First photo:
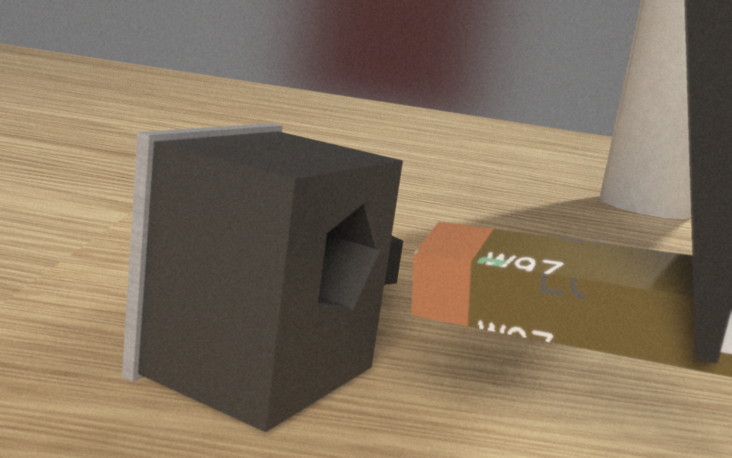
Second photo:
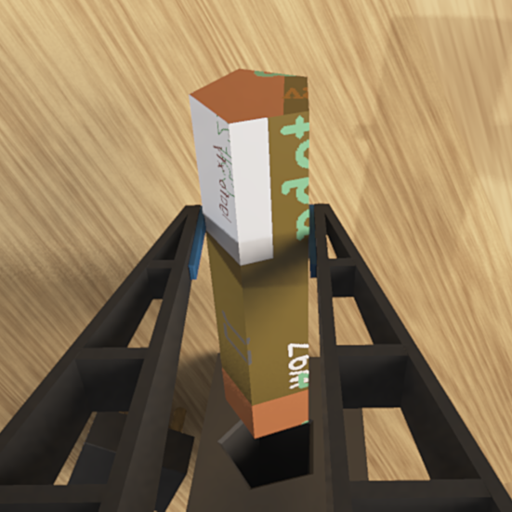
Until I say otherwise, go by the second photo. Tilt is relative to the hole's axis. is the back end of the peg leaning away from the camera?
no
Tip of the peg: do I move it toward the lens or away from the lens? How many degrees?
Toward the lens, 7°
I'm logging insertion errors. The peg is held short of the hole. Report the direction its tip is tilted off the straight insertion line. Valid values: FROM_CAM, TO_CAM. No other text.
FROM_CAM
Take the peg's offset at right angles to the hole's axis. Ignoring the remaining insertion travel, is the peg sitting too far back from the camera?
No.
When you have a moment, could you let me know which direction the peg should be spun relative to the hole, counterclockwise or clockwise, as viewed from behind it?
Clockwise
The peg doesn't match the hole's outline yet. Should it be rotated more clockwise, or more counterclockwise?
It should be rotated more clockwise.
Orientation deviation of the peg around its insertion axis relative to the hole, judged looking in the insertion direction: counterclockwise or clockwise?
counterclockwise
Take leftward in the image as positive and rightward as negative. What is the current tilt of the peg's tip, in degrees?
-2°
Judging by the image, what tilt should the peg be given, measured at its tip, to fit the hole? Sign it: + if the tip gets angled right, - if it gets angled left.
-2°
